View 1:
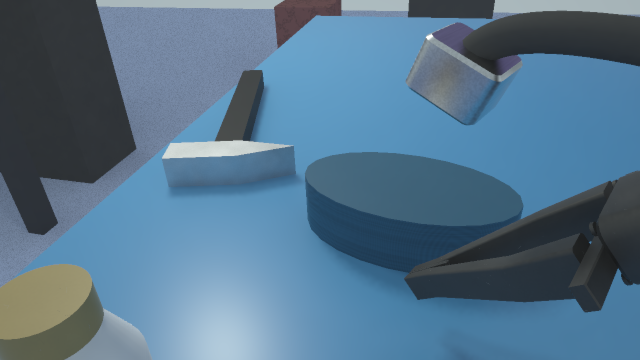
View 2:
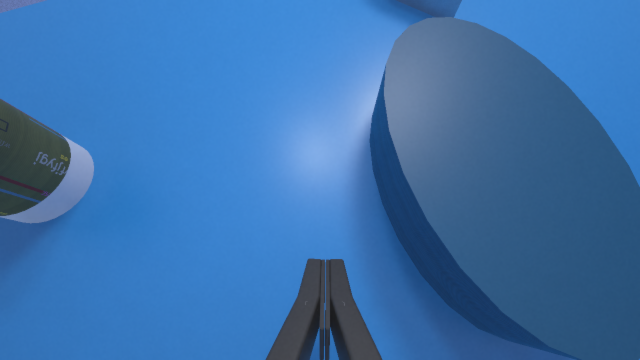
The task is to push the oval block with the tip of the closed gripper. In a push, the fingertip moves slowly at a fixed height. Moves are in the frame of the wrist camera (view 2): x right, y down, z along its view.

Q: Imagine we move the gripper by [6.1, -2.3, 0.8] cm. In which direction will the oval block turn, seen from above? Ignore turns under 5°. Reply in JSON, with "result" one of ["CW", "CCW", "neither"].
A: {"result": "CCW"}

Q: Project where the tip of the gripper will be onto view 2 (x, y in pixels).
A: [477, 209]

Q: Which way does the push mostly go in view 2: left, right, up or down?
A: right

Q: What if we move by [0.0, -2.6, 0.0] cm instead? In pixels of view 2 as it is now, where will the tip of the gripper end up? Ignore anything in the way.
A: [325, 203]

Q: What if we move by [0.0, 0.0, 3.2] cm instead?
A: [325, 250]

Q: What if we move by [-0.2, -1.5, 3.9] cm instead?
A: [319, 217]

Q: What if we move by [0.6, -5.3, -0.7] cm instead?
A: [342, 125]

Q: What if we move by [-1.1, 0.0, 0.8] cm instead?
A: [295, 266]
